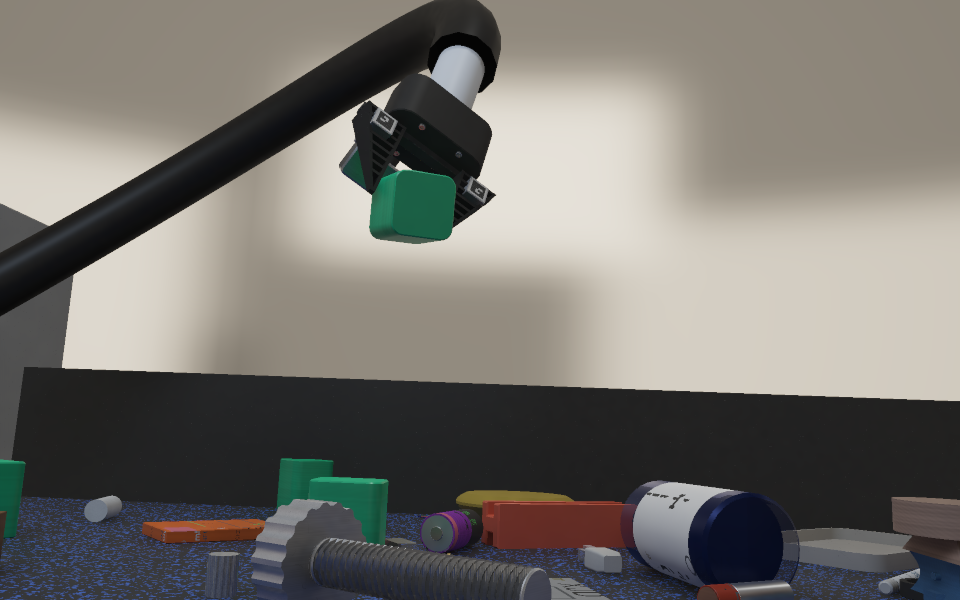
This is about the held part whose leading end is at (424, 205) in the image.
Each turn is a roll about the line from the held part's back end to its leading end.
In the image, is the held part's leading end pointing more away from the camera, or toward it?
toward

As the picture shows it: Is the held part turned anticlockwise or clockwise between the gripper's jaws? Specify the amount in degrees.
anticlockwise, 26°

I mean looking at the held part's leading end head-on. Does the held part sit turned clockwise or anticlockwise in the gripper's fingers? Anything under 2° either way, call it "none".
anticlockwise

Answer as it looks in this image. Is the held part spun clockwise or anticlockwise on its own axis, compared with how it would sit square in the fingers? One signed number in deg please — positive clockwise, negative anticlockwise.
-26
